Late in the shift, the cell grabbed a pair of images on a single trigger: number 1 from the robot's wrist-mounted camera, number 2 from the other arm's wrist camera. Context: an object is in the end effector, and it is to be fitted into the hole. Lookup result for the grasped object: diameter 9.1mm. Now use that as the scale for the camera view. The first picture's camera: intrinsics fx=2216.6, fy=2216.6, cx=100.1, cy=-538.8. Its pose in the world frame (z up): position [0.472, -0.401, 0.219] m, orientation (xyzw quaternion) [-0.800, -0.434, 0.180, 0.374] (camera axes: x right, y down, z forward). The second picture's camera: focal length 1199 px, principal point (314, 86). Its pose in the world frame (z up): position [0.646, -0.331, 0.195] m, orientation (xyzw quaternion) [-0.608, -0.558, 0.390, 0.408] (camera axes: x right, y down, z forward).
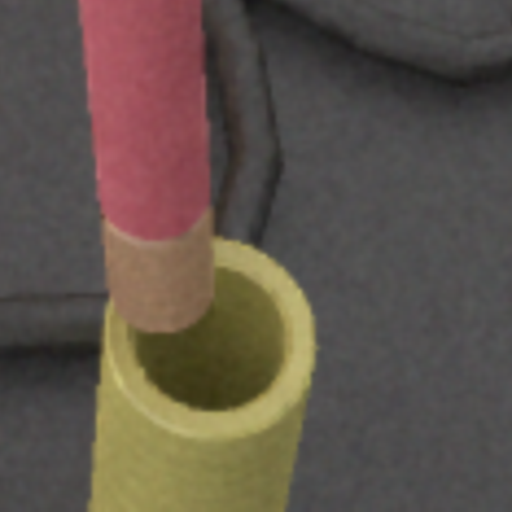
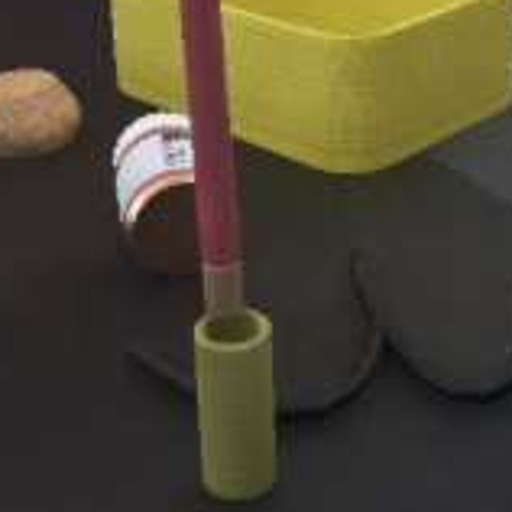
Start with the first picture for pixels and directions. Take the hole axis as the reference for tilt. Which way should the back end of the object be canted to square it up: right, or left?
It should be canted right.
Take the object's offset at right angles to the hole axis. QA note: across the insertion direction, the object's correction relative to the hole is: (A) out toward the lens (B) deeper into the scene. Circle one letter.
A
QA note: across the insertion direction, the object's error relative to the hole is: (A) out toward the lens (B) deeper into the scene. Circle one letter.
B
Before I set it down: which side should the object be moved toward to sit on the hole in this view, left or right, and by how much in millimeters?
Right, 4 millimeters
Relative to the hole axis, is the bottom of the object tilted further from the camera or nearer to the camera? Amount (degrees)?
4 deg nearer
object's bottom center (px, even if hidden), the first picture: (162, 291)
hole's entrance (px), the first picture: (210, 333)
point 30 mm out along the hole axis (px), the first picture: (237, 135)
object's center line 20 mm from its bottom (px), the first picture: (151, 144)
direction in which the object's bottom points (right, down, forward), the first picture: [0.06, 0.81, 0.59]
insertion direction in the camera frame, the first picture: [-0.04, 0.75, 0.66]
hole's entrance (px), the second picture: (232, 327)
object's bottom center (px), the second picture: (225, 314)
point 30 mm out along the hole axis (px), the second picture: (226, 211)
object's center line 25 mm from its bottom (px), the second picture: (217, 214)
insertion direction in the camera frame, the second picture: [0.02, 0.93, 0.36]
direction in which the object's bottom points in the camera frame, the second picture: [0.06, 0.97, 0.24]
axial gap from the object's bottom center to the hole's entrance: 1 mm
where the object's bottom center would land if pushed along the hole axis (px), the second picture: (225, 316)
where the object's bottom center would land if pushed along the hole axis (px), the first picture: (161, 295)
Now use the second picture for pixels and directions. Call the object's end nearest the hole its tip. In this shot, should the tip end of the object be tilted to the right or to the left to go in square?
It should be tilted to the left.
